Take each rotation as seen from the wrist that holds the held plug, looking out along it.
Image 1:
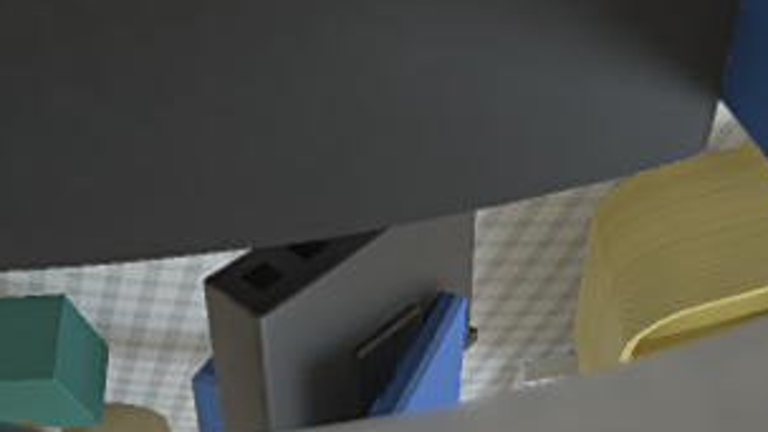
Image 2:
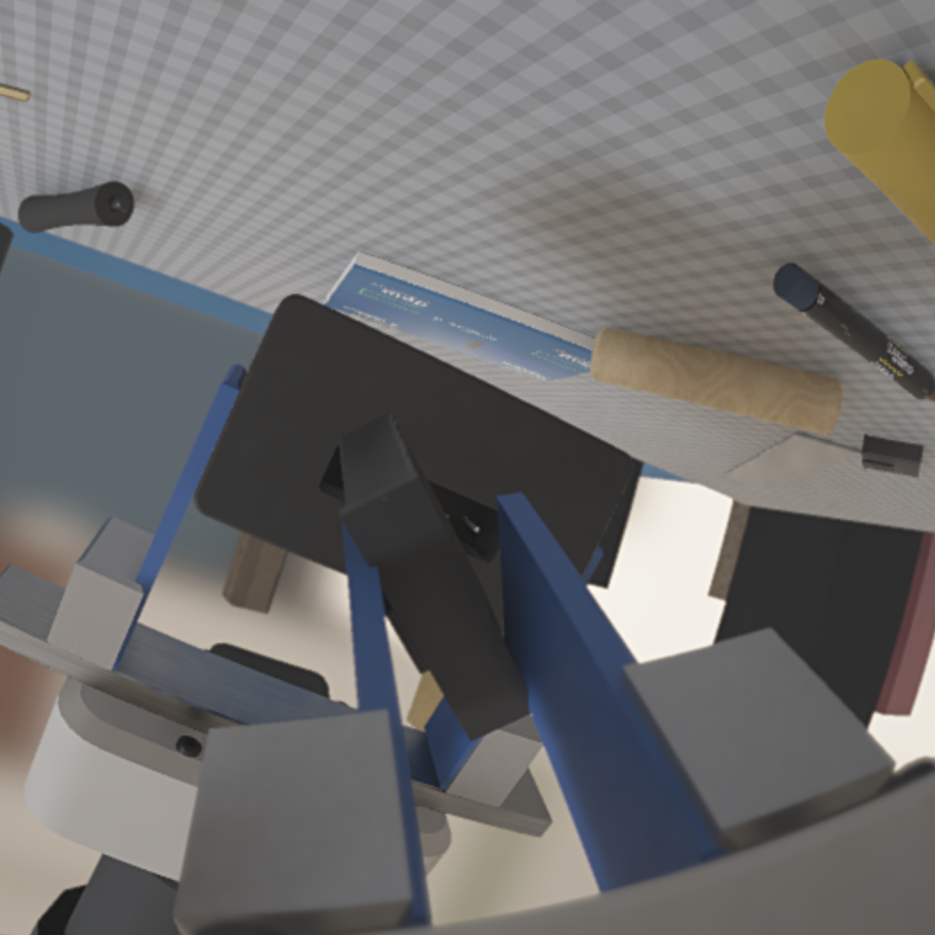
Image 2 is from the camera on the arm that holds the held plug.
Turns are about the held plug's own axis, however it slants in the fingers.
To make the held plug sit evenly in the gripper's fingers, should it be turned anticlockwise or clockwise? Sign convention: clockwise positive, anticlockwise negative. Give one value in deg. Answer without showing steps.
20
